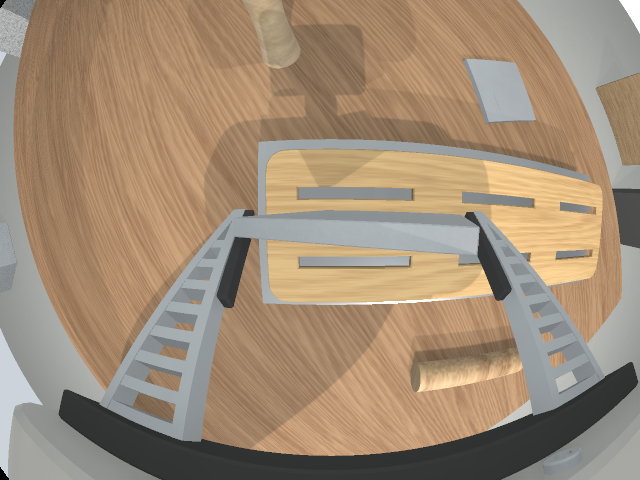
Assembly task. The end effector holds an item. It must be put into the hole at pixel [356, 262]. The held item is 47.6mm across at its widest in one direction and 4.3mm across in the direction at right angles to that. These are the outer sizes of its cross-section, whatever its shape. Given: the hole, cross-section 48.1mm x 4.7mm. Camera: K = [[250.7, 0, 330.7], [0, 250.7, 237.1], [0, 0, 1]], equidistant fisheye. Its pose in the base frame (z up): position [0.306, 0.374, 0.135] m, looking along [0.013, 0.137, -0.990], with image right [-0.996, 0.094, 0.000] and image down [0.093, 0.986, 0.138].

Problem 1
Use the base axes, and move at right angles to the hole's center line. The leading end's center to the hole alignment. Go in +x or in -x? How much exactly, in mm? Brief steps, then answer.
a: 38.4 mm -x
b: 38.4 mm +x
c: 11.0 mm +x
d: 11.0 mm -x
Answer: Move right ≈ -9.2 mm, along [-1.00, 0.09, 0.00]
Move down in the image ≈ 19.7 mm, along [0.09, 1.00, 0.00]
x: -9.2 × -1.0 + 19.7 × 0.09 = 11.0 mm
=> c

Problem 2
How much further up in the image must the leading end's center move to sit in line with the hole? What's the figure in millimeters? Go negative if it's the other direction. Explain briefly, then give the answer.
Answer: Leading end at (389, 217), hole at (356, 262)
Gap along the axis ≈ 18.3 mm
Pushed straight in, it lands at (379, 215)
Its miss has a component of 47.4 px up in the image
Scale that way ≈ 2.41 px/mm
Offset = 47.4 / 2.41 = 19.7 mm
=> -19.7

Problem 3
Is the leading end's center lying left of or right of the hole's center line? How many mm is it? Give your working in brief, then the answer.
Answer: Leading end at (389, 217), hole at (356, 262)
Gap along the axis ≈ 18.3 mm
Pushed straight in, it lands at (379, 215)
Its miss has a component of 22.1 px right
Scale that way ≈ 2.4 px/mm
Offset = 22.1 / 2.4 = 9.2 mm
=> 9.2 mm right

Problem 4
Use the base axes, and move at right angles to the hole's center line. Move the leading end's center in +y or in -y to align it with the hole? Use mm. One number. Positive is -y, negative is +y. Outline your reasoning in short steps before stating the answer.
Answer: Move right ≈ -9.2 mm, along [-1.00, 0.09, 0.00]
Move down in the image ≈ 19.7 mm, along [0.09, 1.00, 0.00]
y: -9.2 × 0.09 + 19.7 × 1.0 = 18.9 mm
=> -18.9

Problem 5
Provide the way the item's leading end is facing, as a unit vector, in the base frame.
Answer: [-0.43, 0.04, -0.90]

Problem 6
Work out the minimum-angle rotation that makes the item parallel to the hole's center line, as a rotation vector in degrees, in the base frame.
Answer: [-2, -26, 0]

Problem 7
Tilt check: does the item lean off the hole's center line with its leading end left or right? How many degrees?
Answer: 26° right

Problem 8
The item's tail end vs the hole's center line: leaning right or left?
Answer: left

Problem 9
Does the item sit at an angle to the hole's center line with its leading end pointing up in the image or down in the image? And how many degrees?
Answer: 0°

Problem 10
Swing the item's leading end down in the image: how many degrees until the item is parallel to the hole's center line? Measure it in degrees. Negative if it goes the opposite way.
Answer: 0

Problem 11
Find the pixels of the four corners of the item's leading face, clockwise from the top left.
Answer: (326, 210), (460, 214), (459, 227), (326, 221)

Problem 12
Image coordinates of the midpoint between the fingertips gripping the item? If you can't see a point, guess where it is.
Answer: (365, 214)

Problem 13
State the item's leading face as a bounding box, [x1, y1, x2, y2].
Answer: [326, 210, 460, 227]

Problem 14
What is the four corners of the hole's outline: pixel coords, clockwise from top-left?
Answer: (298, 256), (411, 256), (410, 266), (298, 267)

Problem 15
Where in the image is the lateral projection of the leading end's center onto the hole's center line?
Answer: (361, 274)

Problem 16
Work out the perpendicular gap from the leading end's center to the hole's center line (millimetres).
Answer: 21.8
